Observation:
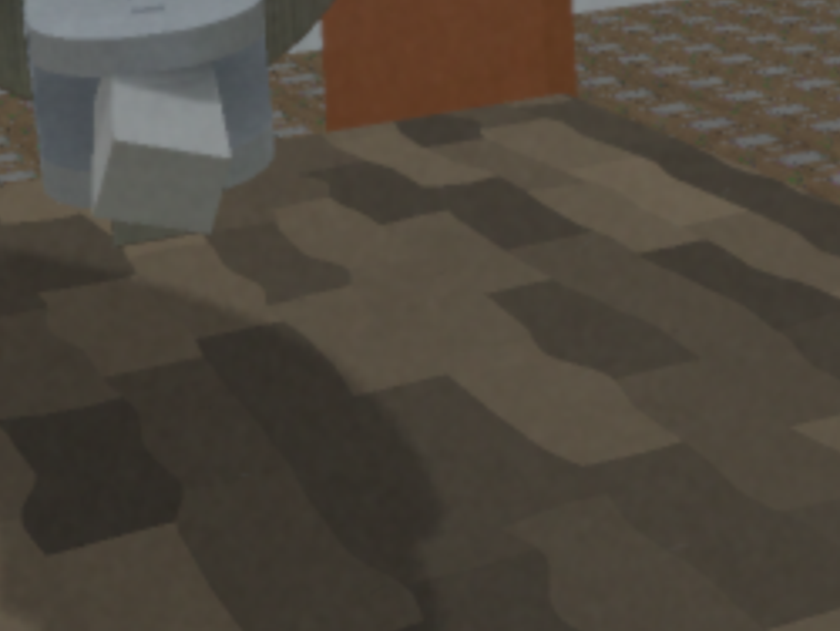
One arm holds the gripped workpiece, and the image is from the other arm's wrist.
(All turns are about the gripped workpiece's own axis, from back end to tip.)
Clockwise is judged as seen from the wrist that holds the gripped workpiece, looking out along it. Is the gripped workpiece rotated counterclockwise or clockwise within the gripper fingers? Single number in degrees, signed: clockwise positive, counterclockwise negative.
-19
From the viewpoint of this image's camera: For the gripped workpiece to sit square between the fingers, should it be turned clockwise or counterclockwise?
counterclockwise
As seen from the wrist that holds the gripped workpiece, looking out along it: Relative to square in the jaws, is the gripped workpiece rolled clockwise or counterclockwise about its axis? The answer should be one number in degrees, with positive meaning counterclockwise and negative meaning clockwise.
19
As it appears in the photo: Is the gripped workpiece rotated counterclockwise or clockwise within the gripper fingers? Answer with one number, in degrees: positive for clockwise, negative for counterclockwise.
19
